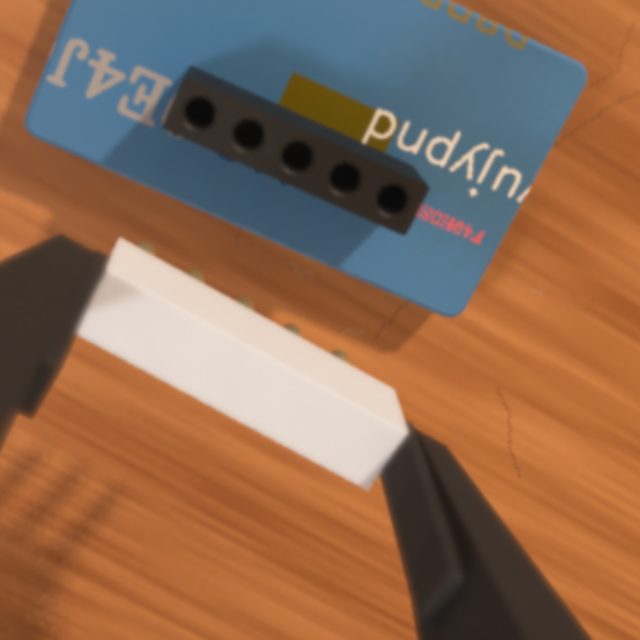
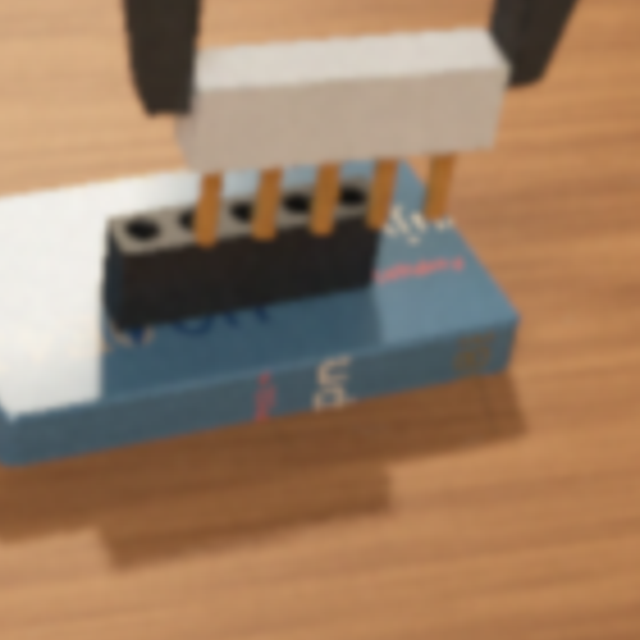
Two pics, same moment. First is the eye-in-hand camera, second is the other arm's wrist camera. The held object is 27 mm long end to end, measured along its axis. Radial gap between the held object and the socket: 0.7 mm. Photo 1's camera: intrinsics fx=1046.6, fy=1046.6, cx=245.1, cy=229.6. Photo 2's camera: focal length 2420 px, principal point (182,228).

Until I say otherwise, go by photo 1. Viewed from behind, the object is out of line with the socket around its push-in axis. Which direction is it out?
Clockwise
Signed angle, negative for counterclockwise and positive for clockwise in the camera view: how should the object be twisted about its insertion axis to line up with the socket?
-6°
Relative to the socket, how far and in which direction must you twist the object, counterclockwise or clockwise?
Twist it 6° counterclockwise.
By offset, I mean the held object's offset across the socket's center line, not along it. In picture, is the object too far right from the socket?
No
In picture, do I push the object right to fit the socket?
Yes
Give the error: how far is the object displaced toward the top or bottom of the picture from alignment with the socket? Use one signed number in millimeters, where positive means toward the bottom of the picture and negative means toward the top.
+19.1 mm
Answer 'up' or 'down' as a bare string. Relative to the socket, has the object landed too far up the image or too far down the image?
down
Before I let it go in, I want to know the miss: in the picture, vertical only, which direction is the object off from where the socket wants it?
Down
